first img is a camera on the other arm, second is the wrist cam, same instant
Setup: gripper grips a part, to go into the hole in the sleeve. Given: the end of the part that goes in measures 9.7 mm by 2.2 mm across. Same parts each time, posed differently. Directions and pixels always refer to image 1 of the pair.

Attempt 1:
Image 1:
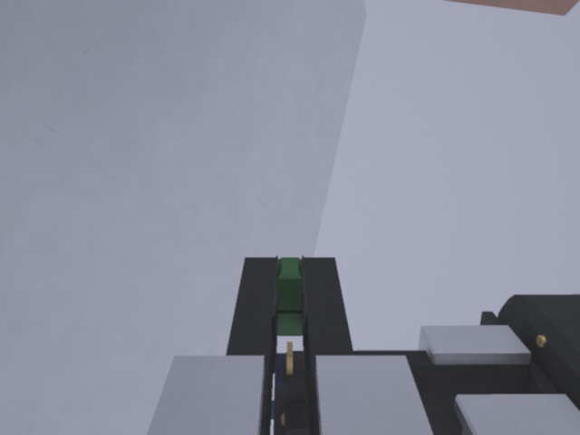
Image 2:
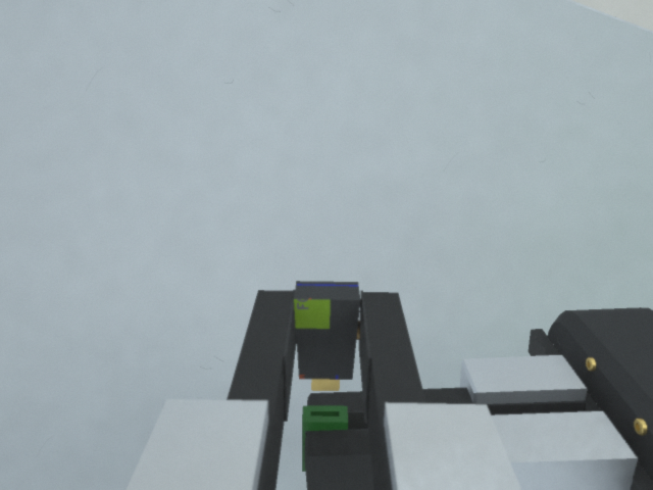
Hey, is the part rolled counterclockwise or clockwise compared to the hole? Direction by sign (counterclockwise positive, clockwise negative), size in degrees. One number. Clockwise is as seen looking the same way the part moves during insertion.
0

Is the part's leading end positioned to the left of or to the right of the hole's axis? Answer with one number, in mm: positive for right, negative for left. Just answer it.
-0.1
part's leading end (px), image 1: (289, 348)

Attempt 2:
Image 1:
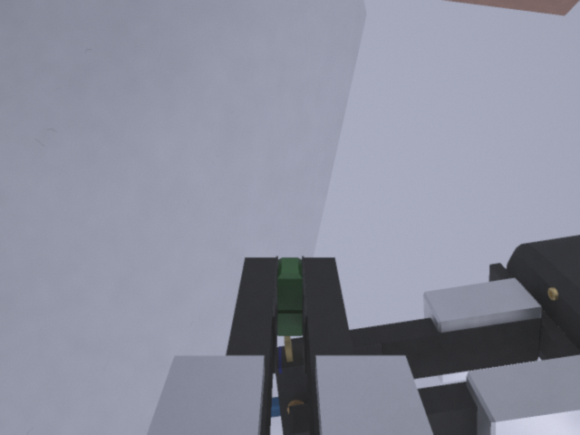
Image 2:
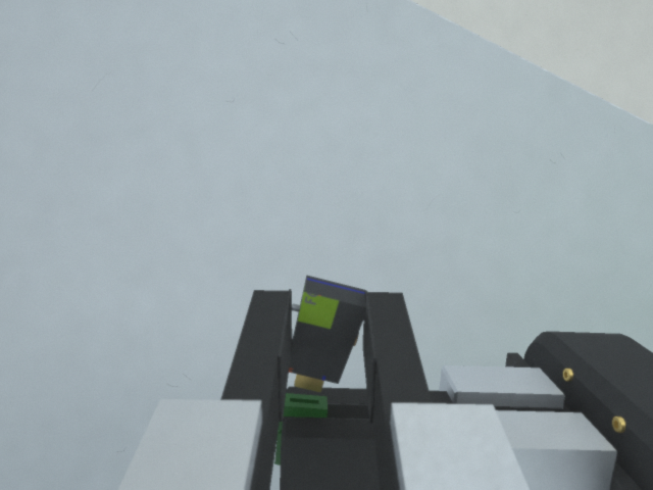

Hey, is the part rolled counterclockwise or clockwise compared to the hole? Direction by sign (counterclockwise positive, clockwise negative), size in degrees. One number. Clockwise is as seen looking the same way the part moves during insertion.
-2

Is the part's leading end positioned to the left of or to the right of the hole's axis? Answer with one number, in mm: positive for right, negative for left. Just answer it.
-1.2
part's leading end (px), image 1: (286, 335)
